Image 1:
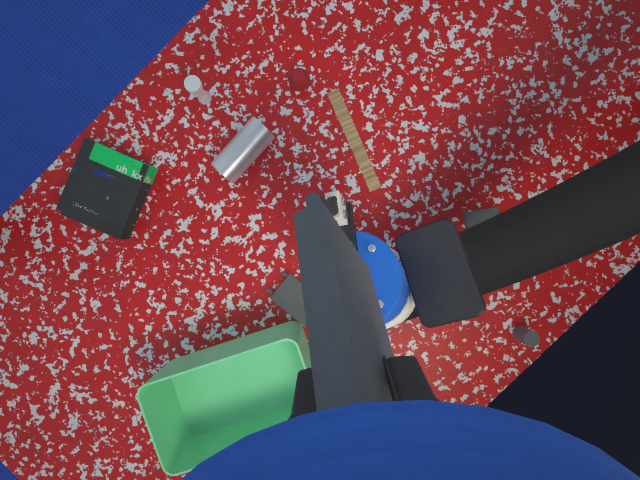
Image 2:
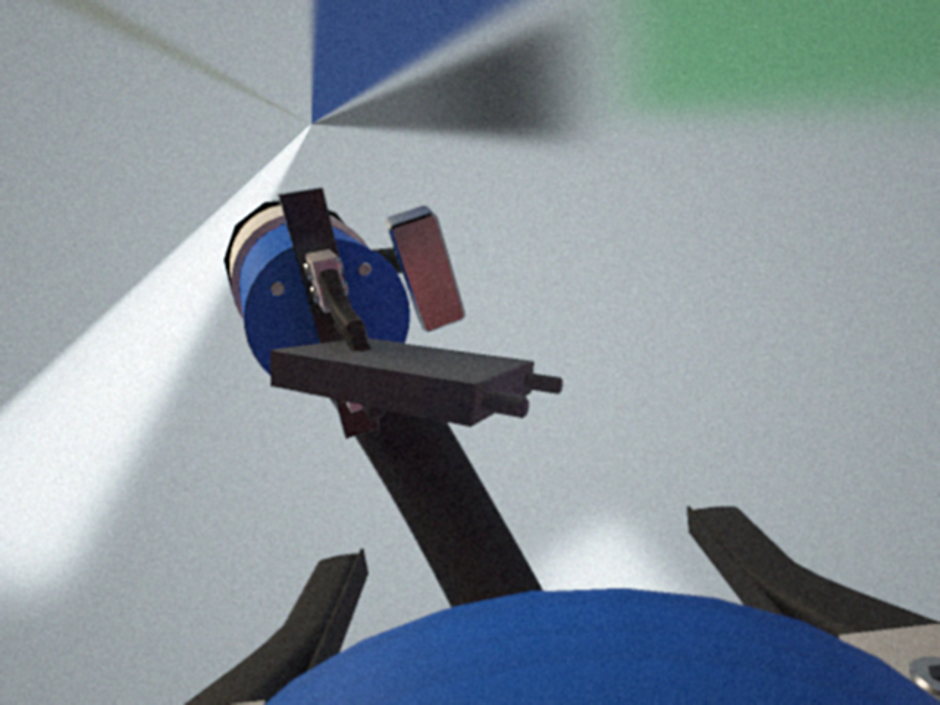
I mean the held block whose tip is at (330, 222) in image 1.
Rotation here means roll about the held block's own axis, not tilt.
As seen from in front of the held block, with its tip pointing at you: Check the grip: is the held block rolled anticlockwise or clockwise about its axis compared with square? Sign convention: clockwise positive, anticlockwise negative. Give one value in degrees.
18.7

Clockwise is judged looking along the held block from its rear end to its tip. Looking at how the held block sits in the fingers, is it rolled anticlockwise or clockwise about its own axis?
Anticlockwise
